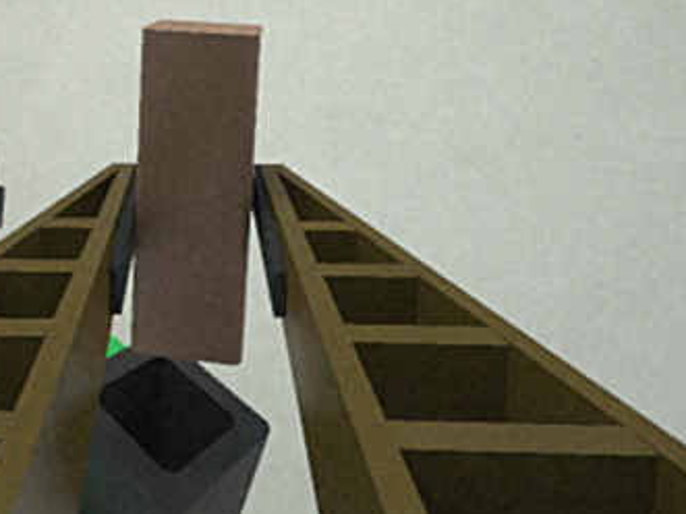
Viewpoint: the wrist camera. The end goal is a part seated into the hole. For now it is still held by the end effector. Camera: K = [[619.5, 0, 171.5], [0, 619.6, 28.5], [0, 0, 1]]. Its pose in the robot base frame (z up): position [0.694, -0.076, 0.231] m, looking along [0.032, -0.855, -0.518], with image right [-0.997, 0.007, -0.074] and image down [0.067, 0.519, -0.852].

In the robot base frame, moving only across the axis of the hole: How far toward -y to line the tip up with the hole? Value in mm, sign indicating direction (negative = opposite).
0.1

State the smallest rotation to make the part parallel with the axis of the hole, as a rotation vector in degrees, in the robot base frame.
[-4, -12, -6]

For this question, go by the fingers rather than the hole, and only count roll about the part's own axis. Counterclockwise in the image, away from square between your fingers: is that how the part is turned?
No

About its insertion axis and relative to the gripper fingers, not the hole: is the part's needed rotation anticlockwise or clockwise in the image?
anticlockwise

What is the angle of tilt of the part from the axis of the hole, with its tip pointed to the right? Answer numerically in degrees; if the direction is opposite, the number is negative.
14

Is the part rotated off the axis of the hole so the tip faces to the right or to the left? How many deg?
right, 14°

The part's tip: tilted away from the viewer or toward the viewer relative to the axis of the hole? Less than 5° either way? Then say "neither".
neither

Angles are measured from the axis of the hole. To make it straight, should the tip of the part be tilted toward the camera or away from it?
The tip should be tilted 2° away from the camera.

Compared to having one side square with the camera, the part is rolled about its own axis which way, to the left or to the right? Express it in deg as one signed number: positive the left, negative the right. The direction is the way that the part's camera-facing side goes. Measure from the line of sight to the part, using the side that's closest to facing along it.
6

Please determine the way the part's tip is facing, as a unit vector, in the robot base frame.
[0.11, 0.43, -0.89]

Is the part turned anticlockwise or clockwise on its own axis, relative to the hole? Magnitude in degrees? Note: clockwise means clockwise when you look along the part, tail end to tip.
anticlockwise, 31°

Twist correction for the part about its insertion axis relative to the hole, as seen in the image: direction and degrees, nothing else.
clockwise 31°

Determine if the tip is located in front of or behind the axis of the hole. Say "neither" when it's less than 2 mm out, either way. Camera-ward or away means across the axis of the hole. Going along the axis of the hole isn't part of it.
neither

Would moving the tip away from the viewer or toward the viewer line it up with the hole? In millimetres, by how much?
away, 0.1 mm

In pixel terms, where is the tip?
x=191, y=327

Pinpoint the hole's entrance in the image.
x=165, y=407

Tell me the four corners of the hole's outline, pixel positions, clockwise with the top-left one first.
x=89, y=393, x=161, y=352, x=239, y=421, x=170, y=478

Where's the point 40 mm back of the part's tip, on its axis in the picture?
x=203, y=61

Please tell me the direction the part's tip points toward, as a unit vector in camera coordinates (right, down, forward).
[-0.04, 0.99, 0.10]

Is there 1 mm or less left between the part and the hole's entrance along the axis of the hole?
no

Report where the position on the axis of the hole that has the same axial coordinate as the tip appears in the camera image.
x=191, y=326

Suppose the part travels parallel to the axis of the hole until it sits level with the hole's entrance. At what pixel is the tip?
x=165, y=408

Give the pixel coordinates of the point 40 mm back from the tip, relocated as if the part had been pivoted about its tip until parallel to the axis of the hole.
x=270, y=76

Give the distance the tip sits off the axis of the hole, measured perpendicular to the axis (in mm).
0.1 mm
